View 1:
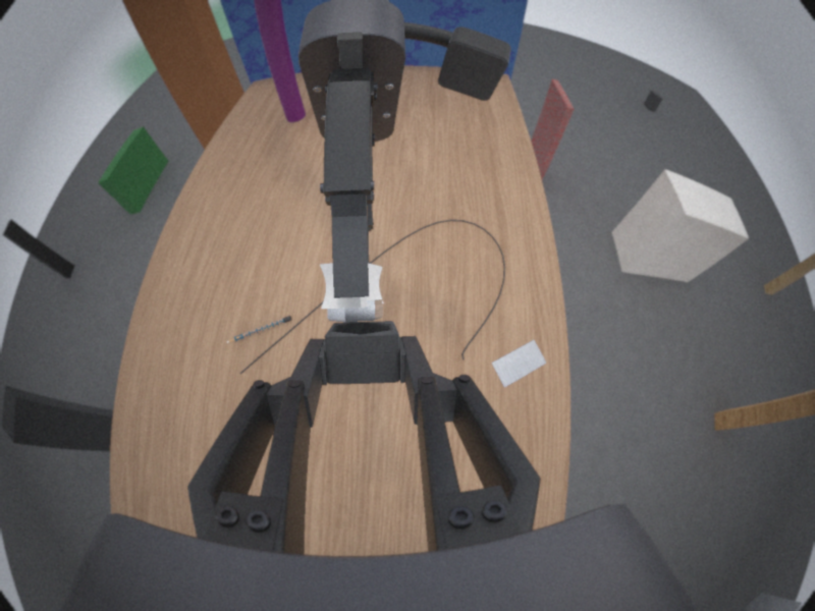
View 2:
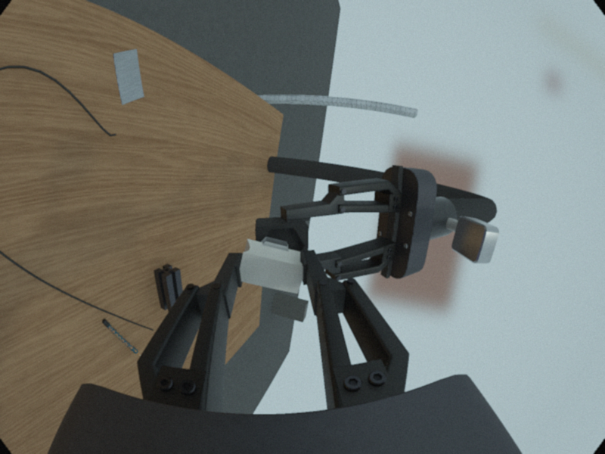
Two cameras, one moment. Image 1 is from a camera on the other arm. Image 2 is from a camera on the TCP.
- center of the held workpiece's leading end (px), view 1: (355, 319)
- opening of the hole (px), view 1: (362, 327)
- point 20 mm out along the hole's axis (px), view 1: (361, 289)
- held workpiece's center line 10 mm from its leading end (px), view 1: (355, 301)
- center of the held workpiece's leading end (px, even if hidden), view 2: (272, 254)
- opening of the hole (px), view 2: (282, 247)
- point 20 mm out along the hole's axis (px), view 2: (285, 258)
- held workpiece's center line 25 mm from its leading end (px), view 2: (271, 270)
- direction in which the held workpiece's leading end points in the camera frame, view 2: [-0.11, -0.32, 0.94]
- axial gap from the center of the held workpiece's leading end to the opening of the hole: 3.2 mm
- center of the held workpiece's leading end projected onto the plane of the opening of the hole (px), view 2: (271, 252)
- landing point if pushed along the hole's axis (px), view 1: (356, 325)

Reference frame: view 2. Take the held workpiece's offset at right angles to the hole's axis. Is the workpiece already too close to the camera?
No

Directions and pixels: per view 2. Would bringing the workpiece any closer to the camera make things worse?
No

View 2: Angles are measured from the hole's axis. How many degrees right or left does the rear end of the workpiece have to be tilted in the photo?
3.8° right.

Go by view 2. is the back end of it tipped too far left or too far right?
left

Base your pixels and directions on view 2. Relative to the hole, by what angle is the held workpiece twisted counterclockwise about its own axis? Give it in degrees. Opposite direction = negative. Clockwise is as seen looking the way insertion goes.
-17.2

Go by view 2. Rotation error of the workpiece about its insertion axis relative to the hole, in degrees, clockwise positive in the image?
+17.2
